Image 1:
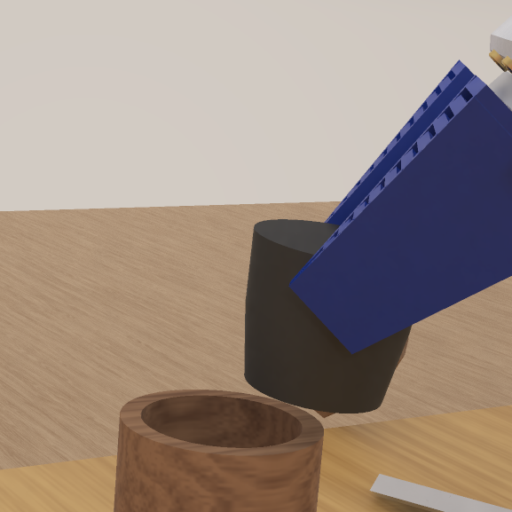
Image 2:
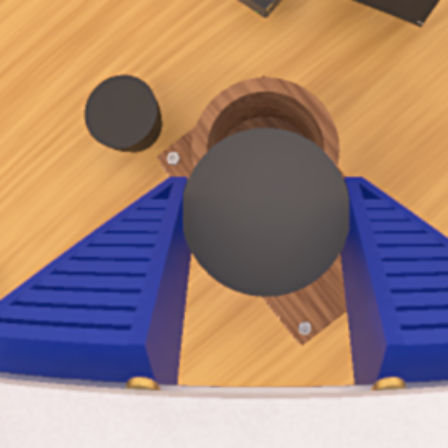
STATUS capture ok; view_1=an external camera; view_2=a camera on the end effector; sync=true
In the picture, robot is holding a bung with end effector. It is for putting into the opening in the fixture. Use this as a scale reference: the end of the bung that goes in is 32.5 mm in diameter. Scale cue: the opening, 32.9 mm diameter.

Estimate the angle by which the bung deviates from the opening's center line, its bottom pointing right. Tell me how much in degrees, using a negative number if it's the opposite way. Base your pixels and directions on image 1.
-5
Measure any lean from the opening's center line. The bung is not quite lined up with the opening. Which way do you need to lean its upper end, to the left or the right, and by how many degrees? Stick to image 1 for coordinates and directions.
To the left, 5°
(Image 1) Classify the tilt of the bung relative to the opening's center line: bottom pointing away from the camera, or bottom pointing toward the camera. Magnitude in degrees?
Away, 2°
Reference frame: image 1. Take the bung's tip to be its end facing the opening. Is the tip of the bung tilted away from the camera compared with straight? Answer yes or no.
yes
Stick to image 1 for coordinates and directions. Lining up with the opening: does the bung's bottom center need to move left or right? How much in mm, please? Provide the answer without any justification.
Left, 17.6 mm
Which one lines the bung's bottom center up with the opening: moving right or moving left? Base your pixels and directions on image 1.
Left
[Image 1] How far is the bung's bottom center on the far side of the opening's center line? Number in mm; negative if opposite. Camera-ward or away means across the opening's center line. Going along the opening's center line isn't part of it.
-0.6
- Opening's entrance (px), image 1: (221, 420)
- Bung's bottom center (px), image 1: (312, 387)
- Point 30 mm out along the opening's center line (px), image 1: (232, 276)
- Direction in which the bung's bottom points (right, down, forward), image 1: [-0.15, 0.96, 0.23]
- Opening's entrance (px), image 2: (265, 147)
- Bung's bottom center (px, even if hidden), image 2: (268, 208)
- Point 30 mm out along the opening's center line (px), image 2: (265, 123)
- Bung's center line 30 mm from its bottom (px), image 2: (265, 213)
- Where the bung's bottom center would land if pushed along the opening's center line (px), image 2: (267, 211)
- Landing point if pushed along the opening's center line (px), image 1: (308, 430)
